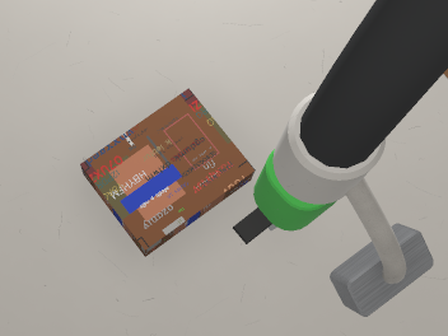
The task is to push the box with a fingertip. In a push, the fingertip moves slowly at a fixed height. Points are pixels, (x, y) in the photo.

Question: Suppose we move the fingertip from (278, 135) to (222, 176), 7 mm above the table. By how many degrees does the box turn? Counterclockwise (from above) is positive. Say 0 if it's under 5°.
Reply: -10
